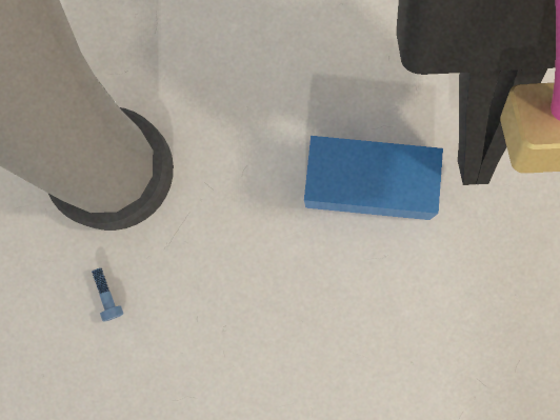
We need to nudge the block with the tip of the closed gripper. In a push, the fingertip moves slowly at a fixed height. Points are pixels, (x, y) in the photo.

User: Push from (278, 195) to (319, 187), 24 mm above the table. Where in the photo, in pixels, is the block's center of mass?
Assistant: (372, 179)

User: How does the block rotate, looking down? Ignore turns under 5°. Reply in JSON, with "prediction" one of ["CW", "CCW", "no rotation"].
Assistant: {"prediction": "no rotation"}
